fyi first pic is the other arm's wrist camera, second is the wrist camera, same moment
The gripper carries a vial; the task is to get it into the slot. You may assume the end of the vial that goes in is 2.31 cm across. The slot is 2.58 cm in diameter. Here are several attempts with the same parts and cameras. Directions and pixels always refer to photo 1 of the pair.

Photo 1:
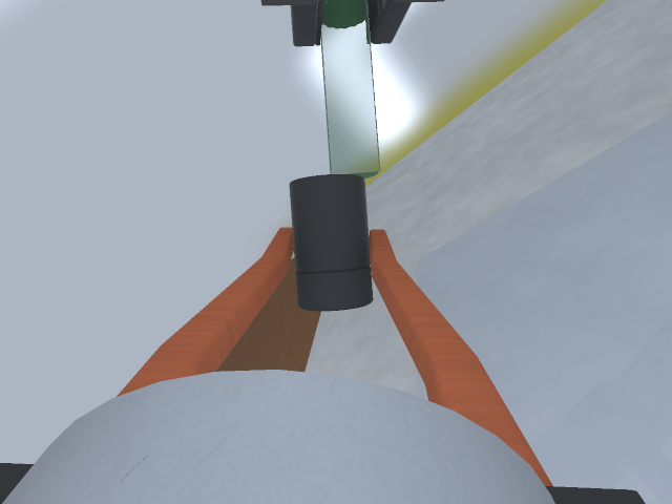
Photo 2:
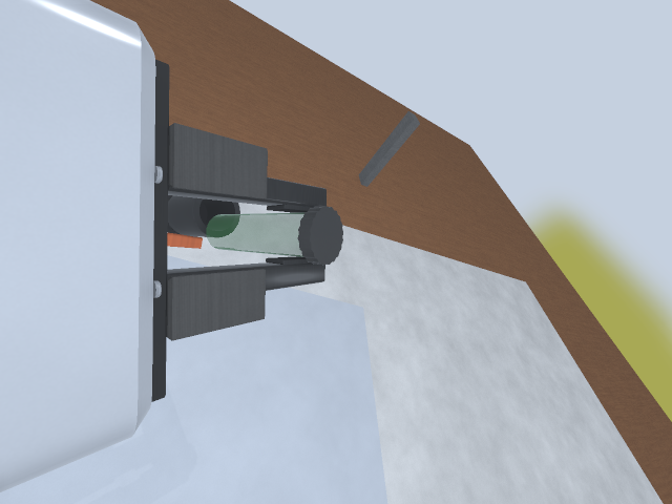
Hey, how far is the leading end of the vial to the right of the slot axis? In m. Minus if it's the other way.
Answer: 0.0131

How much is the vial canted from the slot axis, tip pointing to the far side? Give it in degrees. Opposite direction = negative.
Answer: -4

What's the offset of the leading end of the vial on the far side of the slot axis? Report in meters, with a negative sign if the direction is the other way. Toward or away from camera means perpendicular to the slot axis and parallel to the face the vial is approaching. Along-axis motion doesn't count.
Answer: 0.0024

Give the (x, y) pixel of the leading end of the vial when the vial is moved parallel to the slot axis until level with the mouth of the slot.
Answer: (355, 179)

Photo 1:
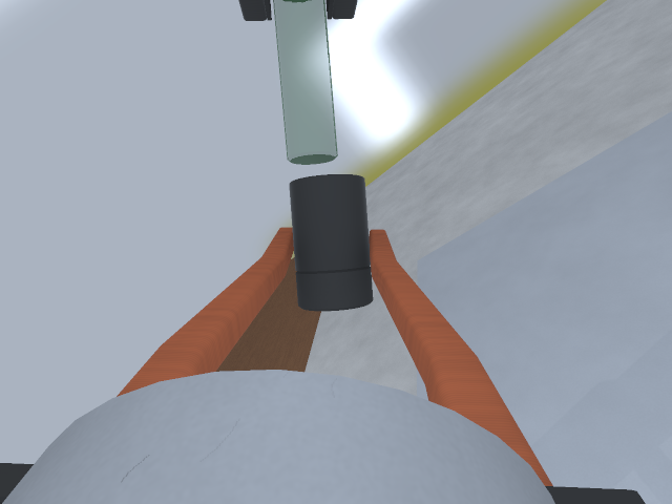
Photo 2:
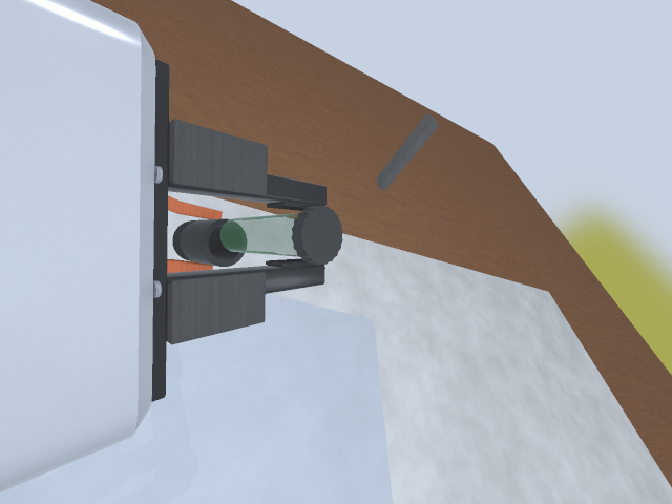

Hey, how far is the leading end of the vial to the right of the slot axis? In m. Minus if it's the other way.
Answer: -0.0057

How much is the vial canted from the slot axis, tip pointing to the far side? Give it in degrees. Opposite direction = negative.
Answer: 1

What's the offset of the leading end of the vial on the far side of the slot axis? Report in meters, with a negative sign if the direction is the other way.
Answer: 0.0010

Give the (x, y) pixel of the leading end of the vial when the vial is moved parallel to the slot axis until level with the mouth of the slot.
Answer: (314, 182)

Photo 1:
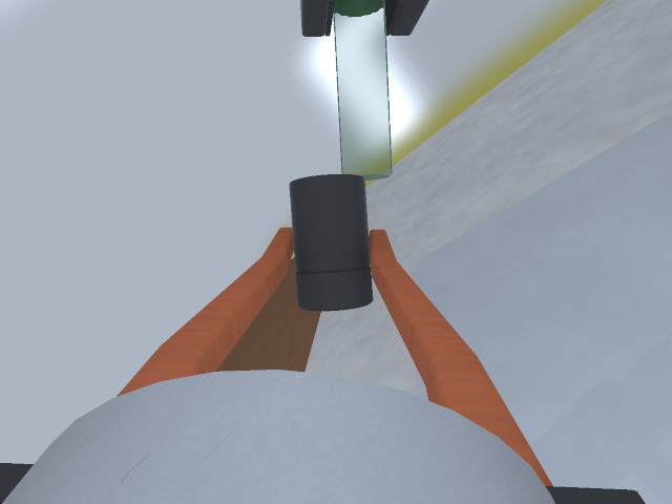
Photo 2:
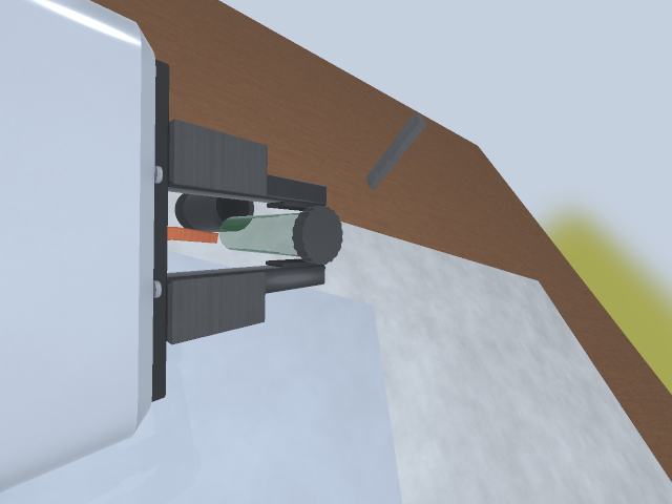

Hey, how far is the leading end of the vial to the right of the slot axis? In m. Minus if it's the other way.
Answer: 0.0183

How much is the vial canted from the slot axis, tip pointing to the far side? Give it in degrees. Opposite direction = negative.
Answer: 2

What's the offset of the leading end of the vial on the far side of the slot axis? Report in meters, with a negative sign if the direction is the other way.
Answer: 0.0027

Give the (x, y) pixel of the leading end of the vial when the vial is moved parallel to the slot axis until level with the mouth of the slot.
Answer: (367, 179)

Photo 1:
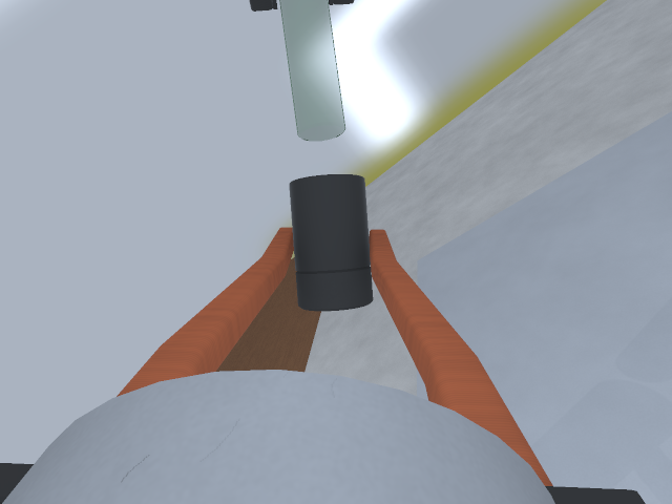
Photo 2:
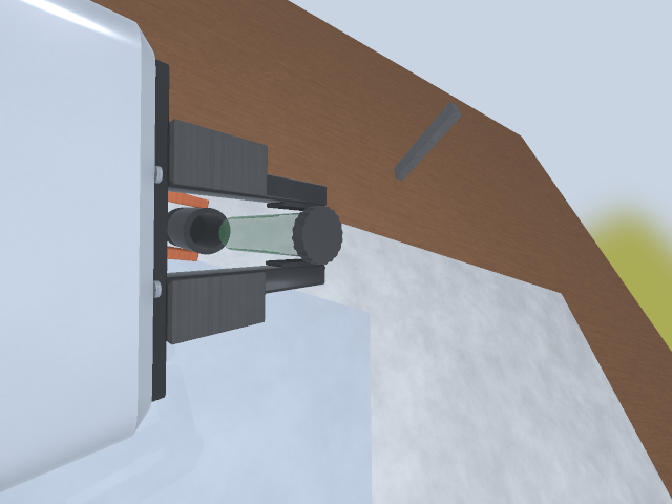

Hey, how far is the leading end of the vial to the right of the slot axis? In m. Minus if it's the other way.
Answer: -0.0008

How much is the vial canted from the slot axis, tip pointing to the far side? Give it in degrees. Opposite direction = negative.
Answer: -3

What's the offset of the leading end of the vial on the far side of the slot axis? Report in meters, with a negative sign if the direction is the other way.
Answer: 0.0084

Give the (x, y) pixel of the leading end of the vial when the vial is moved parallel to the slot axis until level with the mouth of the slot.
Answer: (325, 184)

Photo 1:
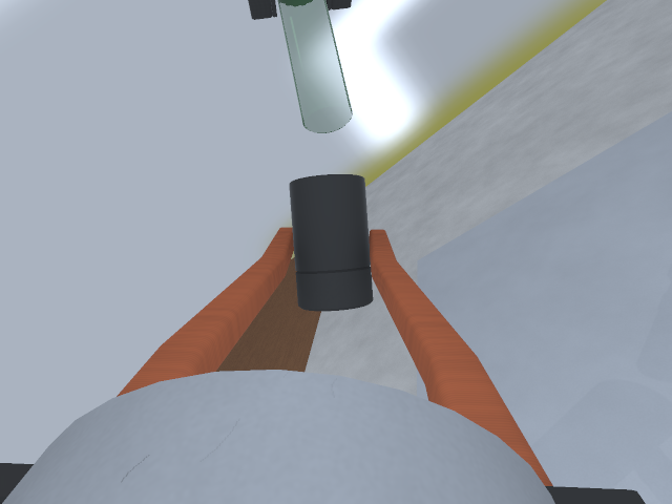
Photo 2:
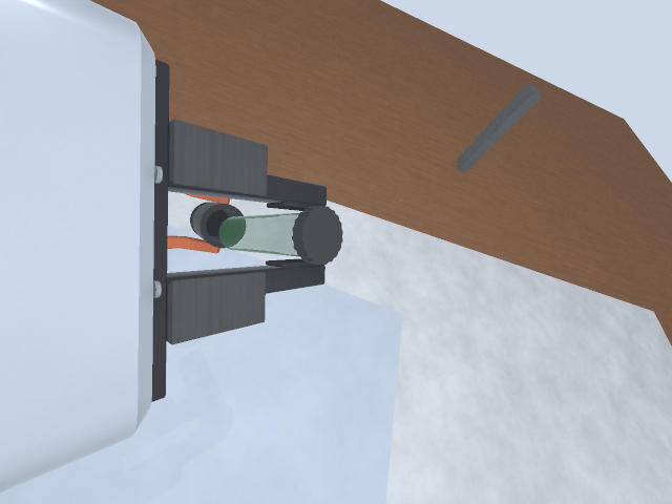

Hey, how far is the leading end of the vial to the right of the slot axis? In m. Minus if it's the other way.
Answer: 0.0024

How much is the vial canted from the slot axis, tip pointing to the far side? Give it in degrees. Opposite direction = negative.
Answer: -14

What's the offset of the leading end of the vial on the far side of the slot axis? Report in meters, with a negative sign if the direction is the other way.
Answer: 0.0010

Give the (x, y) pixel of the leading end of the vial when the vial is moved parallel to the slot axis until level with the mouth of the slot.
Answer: (332, 181)

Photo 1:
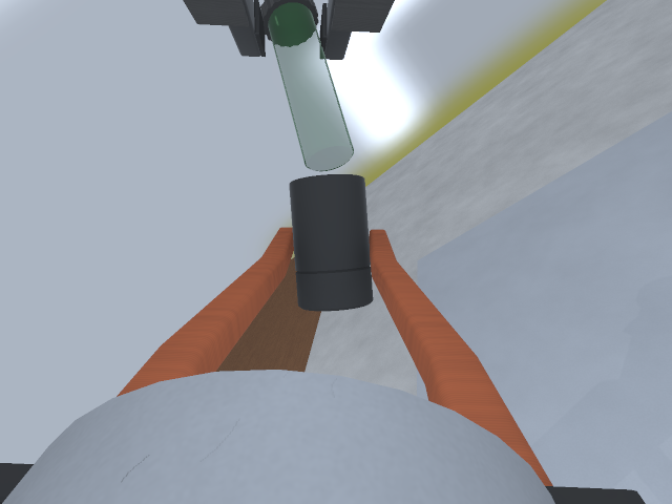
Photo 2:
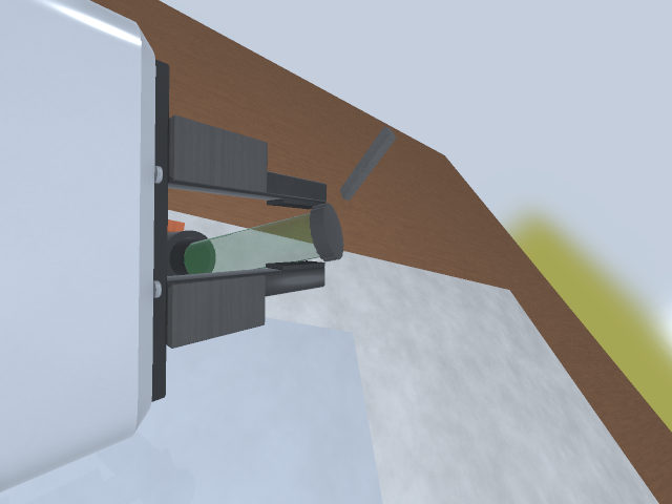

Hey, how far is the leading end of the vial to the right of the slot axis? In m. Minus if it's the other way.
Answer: 0.0020

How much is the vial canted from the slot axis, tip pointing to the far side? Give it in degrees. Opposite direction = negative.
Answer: -17

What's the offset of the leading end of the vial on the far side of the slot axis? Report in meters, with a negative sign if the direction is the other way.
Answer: -0.0006

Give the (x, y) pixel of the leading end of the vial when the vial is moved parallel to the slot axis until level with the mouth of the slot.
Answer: (331, 180)
